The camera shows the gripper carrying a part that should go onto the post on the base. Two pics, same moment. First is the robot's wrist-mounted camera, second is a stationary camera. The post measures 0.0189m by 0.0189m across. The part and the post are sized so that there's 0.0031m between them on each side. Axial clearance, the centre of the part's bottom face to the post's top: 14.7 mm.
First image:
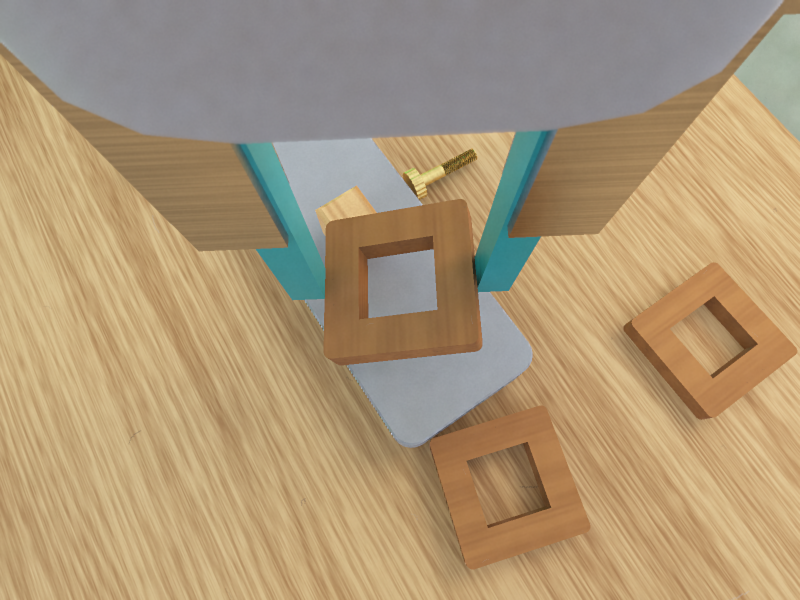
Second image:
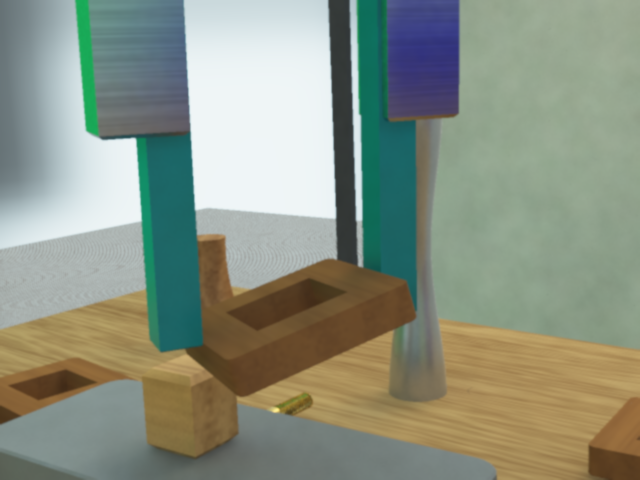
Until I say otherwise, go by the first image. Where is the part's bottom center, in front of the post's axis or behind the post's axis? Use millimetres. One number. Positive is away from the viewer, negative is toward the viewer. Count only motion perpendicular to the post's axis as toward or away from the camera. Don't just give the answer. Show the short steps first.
The first image: bottom at (404, 288), post at (348, 213)
The second image: bottom at (295, 336), post at (188, 364)
Let g be the gap along the axis, d the offset away from the first image's camera, and s the offset to the right in the first image
s ≈ 15.5 mm
In the first image it looks -27.6 mm out along the axis: 0.46 g + 0.88 d - 0.07 s = -27.6
In the second image it looks 4.8 mm out along the axis: 0.95 g + 0.29 d + 0.11 s = 4.8
Solving: g = 14.8 mm, d = -37.9 mm
Answer: -37.9
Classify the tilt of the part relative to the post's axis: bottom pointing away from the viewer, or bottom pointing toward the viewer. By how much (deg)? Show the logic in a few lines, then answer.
Bottom at (404, 288)
10 mm back along its center line: (395, 276)
If it were straight, that would be at (403, 277)
The difference has a component of 2.4 px away from the viewer
At about 2.99 px/mm, that's 2.4 / 2.99 = 0.8 mm
Its top leans asin(0.8 / 10) = 5° that way, so its bottom points toward the viewer
Answer: Toward, 5°
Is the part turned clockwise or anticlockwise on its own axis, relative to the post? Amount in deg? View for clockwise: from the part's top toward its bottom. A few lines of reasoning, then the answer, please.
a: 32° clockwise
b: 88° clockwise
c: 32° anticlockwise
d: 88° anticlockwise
Across its bottom, its midline runs from (335, 297) to (476, 278)
Matched to the post, that would run from (345, 331) to (462, 244)
So it's rolled about 32° clockwise
Answer: a
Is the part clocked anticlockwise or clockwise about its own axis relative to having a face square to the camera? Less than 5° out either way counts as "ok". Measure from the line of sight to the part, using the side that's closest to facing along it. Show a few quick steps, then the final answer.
Across its bottom, its midline runs from (335, 297) to (476, 278)
Square to the camera, that would run from (344, 330) to (463, 245)
So it's rolled about 31° clockwise
Answer: Clockwise
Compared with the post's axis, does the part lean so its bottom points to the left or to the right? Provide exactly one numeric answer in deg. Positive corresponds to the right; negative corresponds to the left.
14
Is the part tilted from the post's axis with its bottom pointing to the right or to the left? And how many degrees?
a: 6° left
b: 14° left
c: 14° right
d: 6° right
c
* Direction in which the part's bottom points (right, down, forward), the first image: [0.27, 0.34, 0.90]
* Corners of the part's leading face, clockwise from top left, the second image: (184, 353), (338, 287), (420, 317), (240, 399)
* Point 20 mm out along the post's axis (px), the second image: (183, 297)
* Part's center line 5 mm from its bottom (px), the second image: (290, 318)
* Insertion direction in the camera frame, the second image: [0.04, 0.98, 0.18]
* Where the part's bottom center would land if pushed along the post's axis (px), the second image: (298, 390)
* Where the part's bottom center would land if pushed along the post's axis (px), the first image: (404, 301)
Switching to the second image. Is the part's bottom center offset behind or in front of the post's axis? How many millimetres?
In front, 28.1 mm
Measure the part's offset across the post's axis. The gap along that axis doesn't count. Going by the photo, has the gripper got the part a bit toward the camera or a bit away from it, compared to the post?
A bit toward the camera, 28.1 mm.
